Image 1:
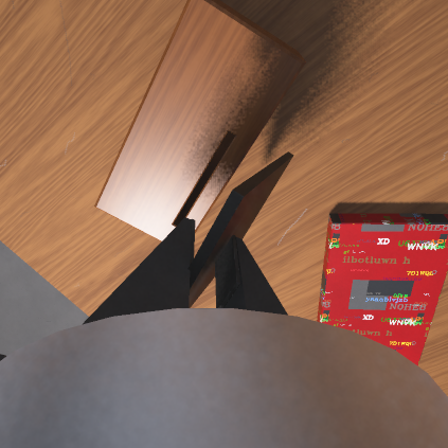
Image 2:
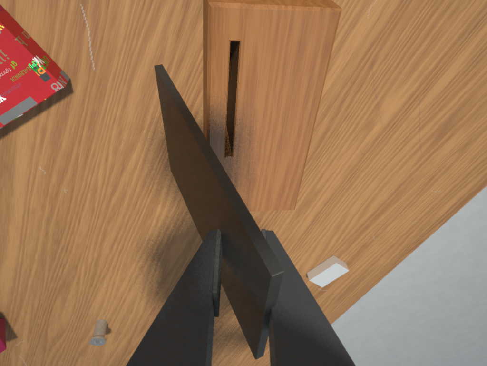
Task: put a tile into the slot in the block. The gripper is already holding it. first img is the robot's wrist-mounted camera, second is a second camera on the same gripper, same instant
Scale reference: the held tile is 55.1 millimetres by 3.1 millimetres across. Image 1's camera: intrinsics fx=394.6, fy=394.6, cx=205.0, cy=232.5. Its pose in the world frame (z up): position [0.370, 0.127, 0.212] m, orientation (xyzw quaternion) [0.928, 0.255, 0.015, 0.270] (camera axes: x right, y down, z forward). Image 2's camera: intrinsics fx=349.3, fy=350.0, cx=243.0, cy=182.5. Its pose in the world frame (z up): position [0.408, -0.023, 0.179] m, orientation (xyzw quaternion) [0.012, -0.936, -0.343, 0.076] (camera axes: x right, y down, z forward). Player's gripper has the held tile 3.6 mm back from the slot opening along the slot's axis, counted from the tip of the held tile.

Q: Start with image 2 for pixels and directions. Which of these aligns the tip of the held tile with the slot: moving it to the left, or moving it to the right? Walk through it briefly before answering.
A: Leading end at (166, 123), slot at (231, 106)
Gap along the axis ≈ 3.6 mm
Pushed straight in, it lands at (167, 119)
Its miss has a component of 65.3 px to the left
Scale that way ≈ 2.27 px/mm
Offset = 65.3 / 2.27 = 28.8 mm
Final answer: right

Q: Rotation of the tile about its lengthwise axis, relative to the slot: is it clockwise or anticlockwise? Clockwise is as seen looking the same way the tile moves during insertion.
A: anticlockwise

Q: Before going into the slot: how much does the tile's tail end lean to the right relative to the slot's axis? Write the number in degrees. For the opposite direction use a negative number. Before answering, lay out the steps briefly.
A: Leading end at (166, 123)
50 mm back along its center line: (207, 205)
If it were straight, that would be at (161, 202)
The difference has a component of 44.2 px to the right
At about 3.0 px/mm, that's 44.2 / 3.0 = 14.7 mm
Its tail end leans asin(14.7 / 50) = 17° that way, so its leading end points to the left
Final answer: +17

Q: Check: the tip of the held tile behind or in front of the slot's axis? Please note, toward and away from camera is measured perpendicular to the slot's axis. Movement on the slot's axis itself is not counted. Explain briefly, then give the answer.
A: Image 2: leading end at (166, 123), slot at (231, 106)
Image 1: leading end at (260, 204), slot at (201, 183)
Let g be the gap along the axis, d the offset away from image 2's camera, and s the offset to the right in image 2
s ≈ -28.8 mm
In image 2 it looks 1.1 mm out along the axis: 0.48 g + 0.86 d + 0.17 s = 1.1
In image 1 it looks 1.7 mm out along the axis: 0.42 g - 0.9 d - 0.16 s = 1.7
Solving: g = 3.7 mm, d = 4.9 mm
Final answer: behind

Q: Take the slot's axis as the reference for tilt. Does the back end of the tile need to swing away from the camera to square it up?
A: No

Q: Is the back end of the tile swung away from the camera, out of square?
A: Yes
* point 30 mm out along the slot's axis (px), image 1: (193, 212)
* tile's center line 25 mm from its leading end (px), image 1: (248, 217)
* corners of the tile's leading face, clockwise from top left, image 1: (288, 151), (294, 155), (235, 251), (229, 248)
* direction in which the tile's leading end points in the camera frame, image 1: [0.32, -0.28, 0.90]
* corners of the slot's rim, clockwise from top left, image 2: (230, 41), (239, 42), (232, 157), (224, 157)
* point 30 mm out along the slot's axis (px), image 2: (240, 144)
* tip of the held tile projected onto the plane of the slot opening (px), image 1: (259, 201)

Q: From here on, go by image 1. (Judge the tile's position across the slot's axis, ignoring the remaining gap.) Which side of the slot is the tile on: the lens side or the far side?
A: the far side

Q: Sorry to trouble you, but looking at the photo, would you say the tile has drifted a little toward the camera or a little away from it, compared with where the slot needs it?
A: away

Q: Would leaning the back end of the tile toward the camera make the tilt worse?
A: Yes
